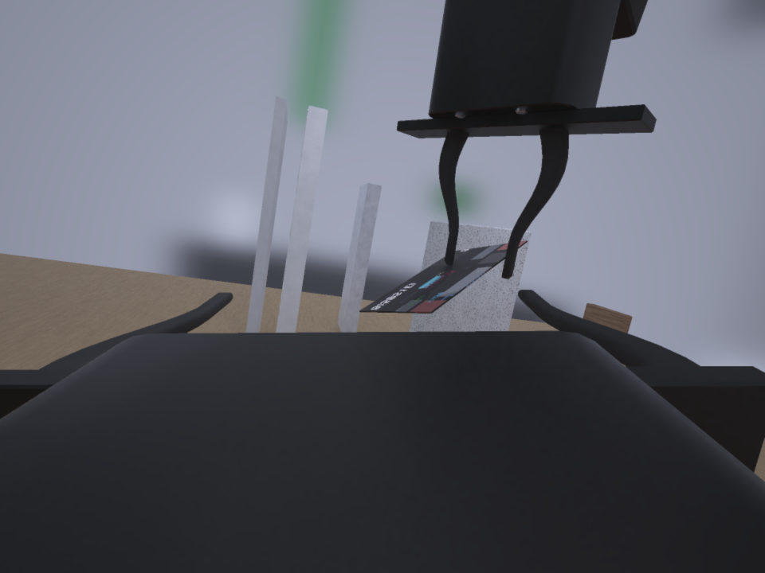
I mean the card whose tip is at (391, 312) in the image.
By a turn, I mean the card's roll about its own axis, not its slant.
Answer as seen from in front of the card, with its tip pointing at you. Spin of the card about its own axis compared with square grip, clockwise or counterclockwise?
Counterclockwise
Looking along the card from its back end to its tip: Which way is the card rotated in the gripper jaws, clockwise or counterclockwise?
Clockwise
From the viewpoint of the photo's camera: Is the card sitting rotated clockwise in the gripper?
No
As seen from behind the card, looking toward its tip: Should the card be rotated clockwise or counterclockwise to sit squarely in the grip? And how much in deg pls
Counterclockwise, 18 degrees
